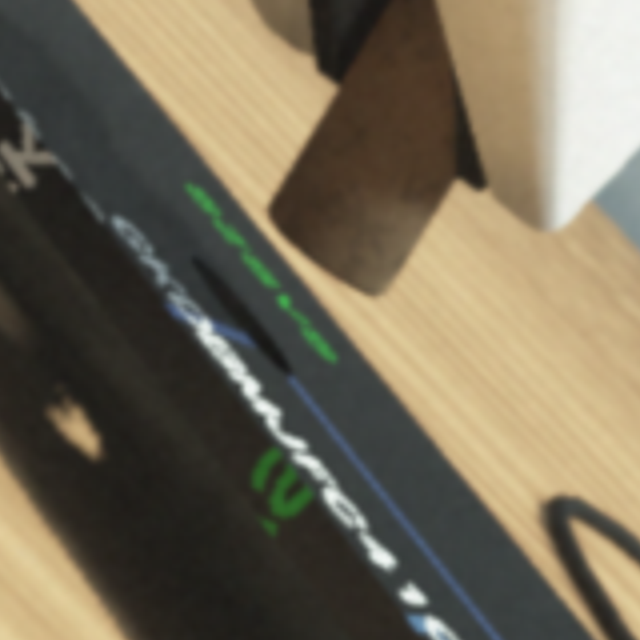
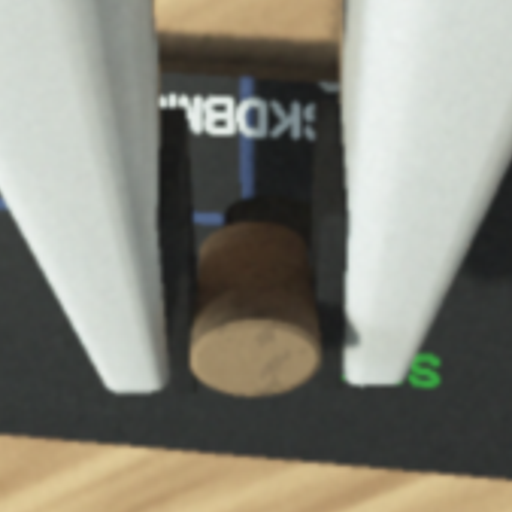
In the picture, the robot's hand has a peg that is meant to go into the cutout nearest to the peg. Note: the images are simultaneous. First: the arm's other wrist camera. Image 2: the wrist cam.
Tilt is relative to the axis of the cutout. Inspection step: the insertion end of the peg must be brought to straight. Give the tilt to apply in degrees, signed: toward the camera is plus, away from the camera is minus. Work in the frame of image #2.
15.7°
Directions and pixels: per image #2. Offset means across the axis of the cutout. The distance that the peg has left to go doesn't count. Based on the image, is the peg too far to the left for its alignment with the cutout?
Yes
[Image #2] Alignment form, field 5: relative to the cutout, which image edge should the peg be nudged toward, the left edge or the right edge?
Right edge
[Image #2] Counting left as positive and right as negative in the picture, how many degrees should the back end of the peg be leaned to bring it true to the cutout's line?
5.6°
